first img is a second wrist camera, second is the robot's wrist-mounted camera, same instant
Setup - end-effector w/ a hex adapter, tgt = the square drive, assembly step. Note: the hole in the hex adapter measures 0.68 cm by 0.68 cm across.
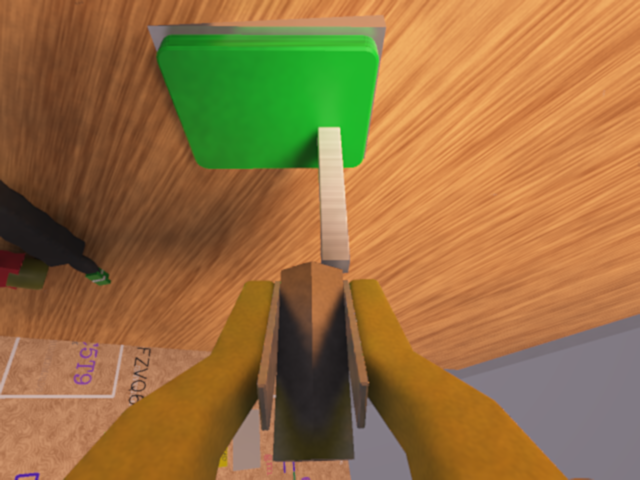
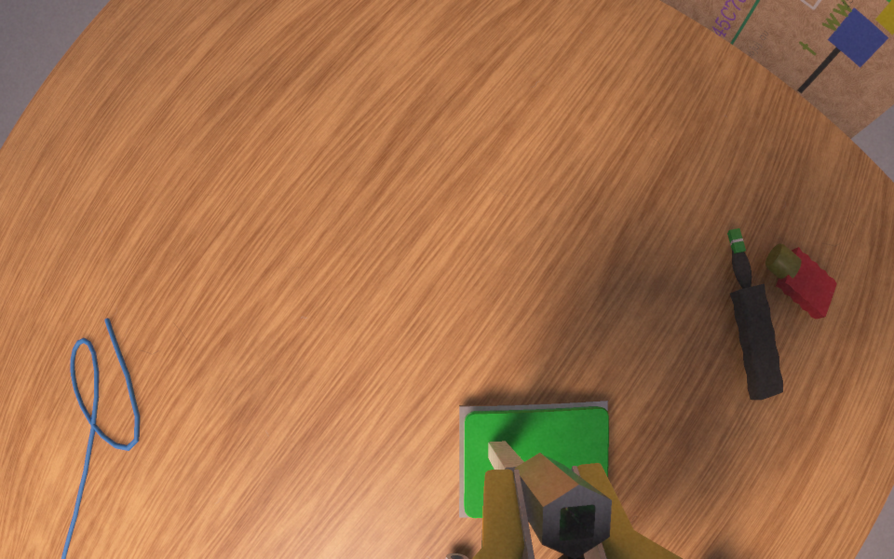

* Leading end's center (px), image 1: (311, 277)
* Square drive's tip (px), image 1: (335, 266)
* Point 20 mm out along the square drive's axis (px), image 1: (340, 356)
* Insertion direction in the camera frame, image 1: [-0.02, -0.84, 0.55]
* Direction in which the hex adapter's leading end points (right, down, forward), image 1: [-0.02, -0.84, 0.55]
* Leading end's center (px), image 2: (539, 480)
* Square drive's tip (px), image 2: (516, 478)
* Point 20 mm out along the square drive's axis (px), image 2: (531, 499)
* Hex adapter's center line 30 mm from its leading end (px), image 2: (570, 515)
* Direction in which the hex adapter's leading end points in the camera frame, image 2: [0.00, 0.21, 0.98]
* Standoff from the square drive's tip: 2.6 mm
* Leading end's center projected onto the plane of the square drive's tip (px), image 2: (537, 478)
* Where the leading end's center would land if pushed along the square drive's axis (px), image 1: (311, 266)
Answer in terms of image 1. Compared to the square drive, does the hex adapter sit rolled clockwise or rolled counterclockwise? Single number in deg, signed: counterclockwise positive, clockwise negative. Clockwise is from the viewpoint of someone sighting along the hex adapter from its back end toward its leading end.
0
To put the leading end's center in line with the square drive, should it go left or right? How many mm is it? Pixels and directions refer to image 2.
Left, 5.4 mm
